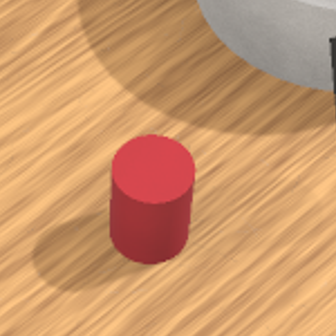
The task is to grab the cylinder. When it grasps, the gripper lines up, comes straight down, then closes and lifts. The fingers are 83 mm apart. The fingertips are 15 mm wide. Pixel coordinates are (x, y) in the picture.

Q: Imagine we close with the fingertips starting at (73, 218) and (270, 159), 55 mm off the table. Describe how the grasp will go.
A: The fingers miss it, and close on air.
